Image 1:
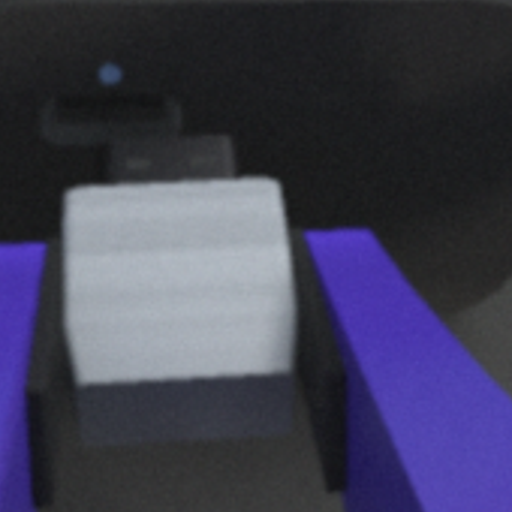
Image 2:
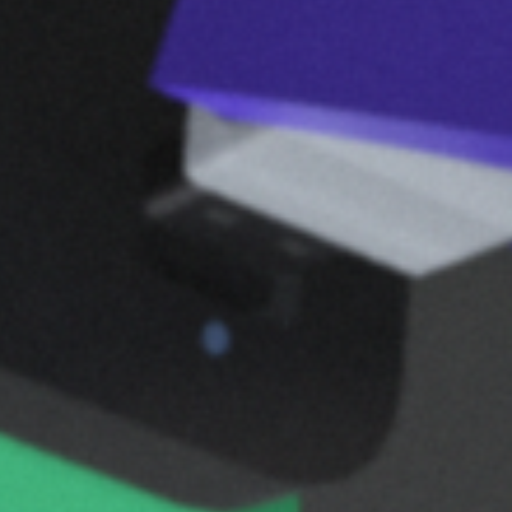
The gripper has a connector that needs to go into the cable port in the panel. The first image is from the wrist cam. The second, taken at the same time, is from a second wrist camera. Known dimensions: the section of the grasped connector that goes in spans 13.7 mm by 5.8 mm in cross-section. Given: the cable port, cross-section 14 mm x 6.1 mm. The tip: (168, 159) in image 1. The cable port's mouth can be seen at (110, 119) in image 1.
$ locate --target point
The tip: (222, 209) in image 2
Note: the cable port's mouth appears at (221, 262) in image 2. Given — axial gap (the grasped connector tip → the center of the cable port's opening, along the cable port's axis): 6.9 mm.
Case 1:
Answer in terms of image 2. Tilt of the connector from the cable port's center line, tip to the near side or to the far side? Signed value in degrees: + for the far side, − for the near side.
0.0

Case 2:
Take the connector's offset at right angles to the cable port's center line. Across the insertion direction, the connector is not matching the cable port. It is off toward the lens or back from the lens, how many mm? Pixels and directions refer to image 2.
Toward the lens, 4.5 mm.

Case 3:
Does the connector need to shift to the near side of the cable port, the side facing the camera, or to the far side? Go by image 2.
far

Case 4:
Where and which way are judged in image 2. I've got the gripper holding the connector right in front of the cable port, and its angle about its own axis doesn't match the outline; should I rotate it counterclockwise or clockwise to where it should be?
Rotate it 2.2° clockwise.
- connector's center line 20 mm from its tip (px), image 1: (179, 311)
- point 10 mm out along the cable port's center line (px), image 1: (111, 186)
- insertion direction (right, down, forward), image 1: [-0.07, -0.58, 0.81]
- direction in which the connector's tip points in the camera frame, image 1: [-0.07, -0.58, 0.81]
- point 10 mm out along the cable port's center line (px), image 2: (319, 218)
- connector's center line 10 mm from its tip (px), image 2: (327, 160)
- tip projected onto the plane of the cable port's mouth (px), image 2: (157, 240)
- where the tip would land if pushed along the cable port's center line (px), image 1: (165, 114)
